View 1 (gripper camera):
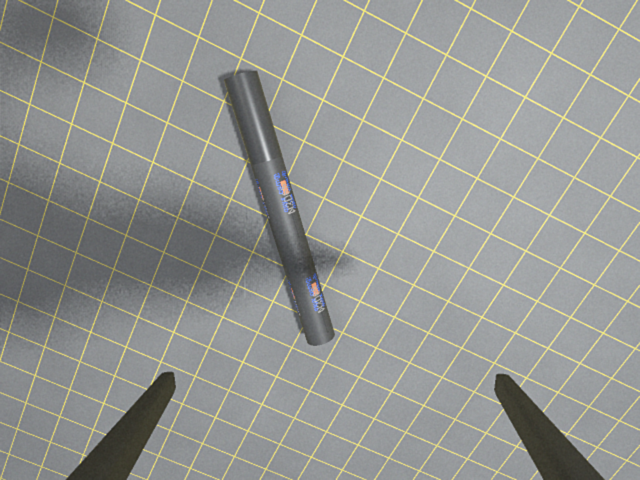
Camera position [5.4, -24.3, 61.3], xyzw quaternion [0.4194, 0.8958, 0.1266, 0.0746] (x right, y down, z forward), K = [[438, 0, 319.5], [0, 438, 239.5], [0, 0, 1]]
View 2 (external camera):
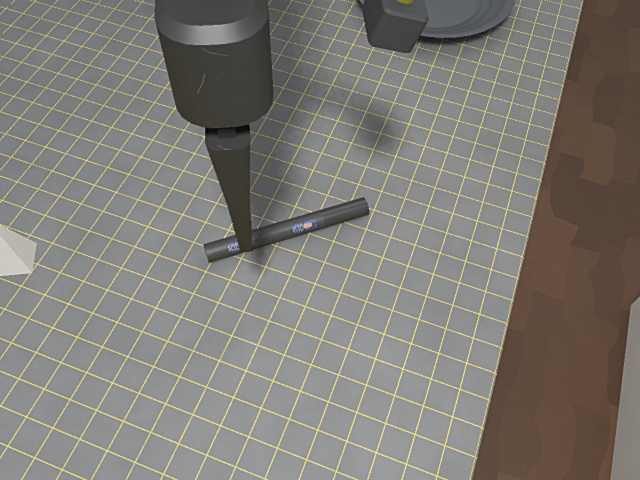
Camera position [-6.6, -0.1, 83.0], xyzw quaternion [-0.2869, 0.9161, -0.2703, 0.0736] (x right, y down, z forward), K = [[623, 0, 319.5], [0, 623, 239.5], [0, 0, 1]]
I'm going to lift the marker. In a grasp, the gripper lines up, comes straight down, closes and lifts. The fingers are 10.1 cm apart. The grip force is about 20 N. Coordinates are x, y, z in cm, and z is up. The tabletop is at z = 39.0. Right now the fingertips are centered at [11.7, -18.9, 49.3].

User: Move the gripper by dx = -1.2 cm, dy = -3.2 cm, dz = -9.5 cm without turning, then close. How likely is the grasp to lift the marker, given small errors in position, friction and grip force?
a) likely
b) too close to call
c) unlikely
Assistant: b

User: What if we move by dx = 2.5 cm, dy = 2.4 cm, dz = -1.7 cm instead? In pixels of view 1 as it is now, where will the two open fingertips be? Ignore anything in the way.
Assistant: [207, 432] and [476, 435]

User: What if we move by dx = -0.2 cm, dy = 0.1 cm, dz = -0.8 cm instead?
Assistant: [188, 365] and [492, 367]
